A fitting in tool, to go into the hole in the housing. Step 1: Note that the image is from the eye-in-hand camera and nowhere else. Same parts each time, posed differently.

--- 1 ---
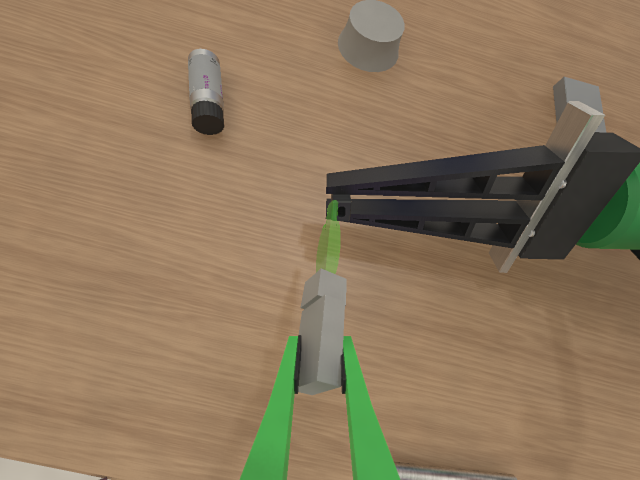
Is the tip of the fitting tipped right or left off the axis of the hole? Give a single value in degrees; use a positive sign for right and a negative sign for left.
6.5

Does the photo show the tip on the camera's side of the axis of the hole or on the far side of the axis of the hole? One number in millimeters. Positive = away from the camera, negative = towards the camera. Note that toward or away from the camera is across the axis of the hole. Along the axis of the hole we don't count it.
-12.0

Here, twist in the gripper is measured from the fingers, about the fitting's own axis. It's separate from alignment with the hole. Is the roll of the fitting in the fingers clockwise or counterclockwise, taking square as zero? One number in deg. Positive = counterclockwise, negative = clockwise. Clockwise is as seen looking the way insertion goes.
-30.4

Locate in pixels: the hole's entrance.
(341, 211)

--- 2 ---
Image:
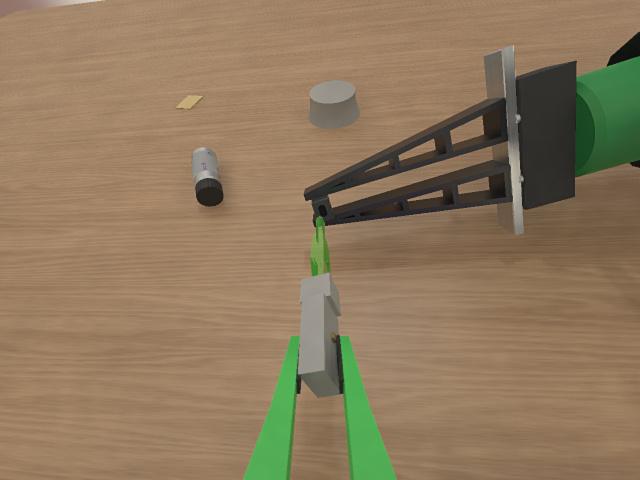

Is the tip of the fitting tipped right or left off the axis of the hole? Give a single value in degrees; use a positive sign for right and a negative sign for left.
2.6

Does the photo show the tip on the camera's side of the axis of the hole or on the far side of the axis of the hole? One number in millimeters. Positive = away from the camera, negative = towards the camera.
0.7

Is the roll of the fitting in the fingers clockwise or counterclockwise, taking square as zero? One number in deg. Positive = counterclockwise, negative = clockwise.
19.2

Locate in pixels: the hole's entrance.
(322, 210)

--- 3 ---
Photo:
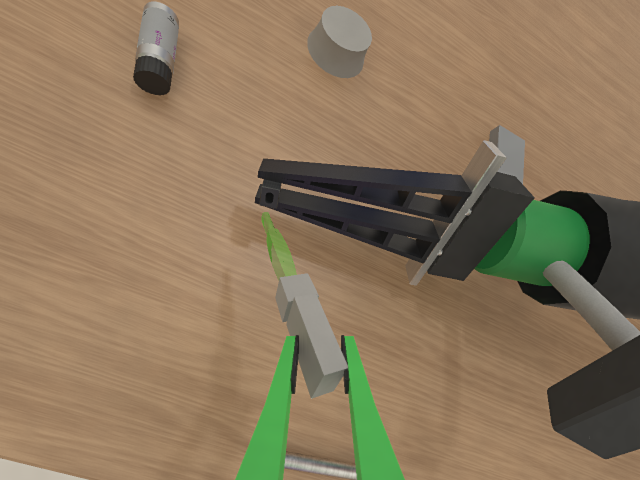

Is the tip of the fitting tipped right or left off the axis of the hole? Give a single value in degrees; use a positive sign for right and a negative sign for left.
-21.9

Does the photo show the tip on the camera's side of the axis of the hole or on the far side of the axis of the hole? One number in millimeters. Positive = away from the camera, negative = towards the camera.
-1.3

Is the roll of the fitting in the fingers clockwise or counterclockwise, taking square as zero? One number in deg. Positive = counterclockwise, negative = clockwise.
-14.4

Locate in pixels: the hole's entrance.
(269, 198)

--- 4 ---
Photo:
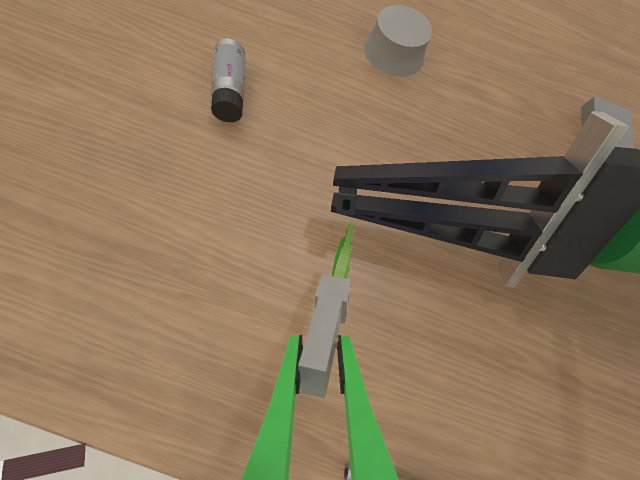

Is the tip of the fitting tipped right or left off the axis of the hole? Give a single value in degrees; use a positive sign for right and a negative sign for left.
7.1

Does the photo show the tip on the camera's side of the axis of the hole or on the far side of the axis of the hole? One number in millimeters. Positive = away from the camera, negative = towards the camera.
6.9

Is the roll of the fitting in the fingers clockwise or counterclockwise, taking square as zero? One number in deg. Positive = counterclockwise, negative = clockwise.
-0.2

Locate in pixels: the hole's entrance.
(346, 205)

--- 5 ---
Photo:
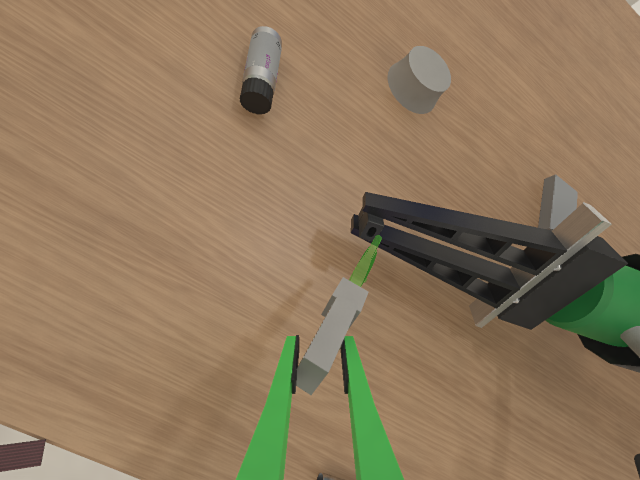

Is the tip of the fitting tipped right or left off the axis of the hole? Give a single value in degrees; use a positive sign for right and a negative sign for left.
18.0

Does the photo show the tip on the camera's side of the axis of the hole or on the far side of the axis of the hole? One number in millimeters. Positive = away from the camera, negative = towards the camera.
-3.5

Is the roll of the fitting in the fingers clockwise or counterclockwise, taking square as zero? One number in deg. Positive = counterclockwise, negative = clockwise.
-19.3

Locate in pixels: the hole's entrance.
(371, 232)

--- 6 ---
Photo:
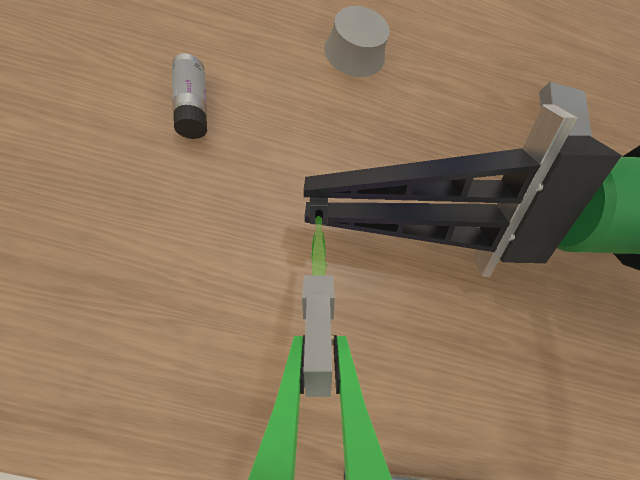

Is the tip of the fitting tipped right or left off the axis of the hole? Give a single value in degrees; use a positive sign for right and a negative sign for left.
0.0

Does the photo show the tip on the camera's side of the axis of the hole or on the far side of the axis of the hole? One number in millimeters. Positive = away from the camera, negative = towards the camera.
0.0

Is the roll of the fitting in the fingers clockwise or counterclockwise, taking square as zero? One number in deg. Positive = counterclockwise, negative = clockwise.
0.0

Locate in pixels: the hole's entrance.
(318, 215)

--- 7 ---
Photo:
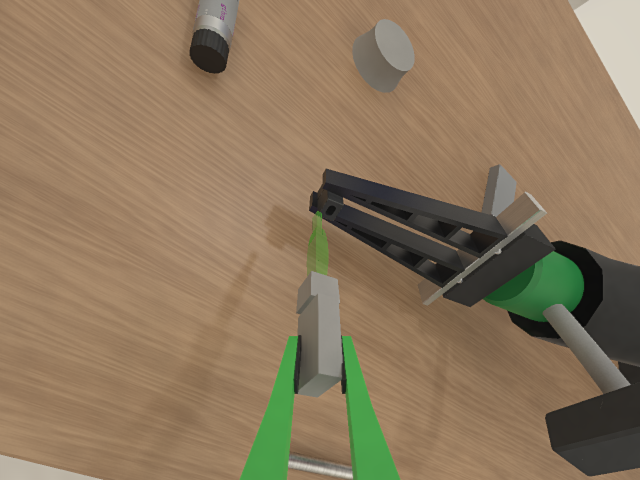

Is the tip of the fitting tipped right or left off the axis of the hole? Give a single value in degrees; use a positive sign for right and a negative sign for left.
0.0

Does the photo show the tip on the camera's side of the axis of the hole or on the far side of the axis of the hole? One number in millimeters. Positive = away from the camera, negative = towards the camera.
-4.3

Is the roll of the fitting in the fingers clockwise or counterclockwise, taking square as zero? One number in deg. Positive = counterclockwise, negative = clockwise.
-26.3

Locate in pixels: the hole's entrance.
(330, 210)

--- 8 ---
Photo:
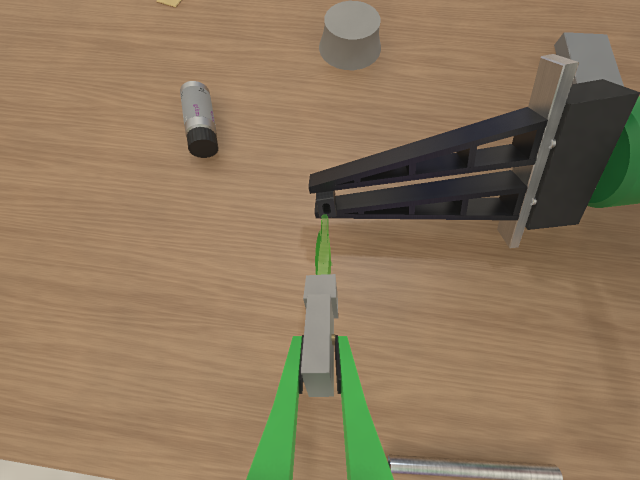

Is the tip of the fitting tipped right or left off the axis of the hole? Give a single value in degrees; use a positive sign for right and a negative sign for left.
2.1

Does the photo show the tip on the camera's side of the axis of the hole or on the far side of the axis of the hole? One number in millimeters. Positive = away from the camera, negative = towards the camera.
-1.1

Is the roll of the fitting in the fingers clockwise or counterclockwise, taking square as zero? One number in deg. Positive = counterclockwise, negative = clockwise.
6.2

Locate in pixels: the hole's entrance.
(326, 208)
